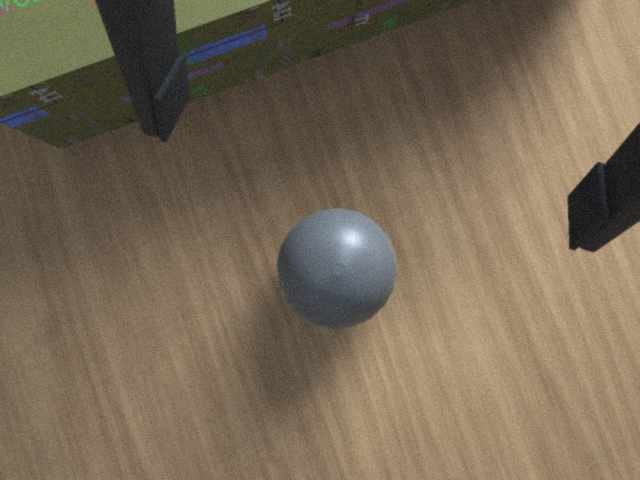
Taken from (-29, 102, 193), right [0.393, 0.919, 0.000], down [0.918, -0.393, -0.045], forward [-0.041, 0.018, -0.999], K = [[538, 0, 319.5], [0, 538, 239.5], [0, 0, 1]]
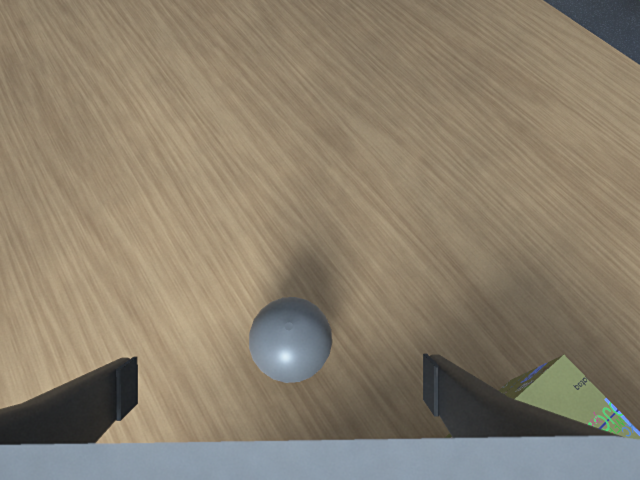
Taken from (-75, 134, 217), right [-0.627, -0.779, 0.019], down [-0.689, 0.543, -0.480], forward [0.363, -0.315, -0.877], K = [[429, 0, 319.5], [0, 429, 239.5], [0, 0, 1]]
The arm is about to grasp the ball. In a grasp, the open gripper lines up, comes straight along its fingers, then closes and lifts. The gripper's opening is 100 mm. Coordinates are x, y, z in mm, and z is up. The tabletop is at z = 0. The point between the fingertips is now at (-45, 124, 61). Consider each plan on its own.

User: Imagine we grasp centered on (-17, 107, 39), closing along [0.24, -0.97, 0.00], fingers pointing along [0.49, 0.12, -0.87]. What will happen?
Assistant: It slips out of the fingers as they lift.

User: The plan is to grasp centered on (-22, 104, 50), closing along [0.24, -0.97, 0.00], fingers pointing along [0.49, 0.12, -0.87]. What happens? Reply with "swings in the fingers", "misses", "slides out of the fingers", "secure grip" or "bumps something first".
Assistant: misses

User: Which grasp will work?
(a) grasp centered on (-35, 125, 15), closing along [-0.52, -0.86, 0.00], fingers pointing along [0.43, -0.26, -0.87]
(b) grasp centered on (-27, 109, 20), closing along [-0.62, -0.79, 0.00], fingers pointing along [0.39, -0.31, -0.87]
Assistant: (b)

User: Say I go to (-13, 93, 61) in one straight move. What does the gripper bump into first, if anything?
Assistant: Nothing

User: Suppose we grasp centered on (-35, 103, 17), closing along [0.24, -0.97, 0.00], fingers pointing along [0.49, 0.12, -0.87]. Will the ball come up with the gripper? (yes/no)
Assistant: yes

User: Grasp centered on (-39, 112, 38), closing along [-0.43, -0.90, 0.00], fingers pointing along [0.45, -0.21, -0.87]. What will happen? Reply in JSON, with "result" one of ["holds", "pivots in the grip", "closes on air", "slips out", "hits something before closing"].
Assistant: {"result": "closes on air"}

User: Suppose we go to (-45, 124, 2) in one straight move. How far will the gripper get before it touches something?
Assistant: About 34 mm

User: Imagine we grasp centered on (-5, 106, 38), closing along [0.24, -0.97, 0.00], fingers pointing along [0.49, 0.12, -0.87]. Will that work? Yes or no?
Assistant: No
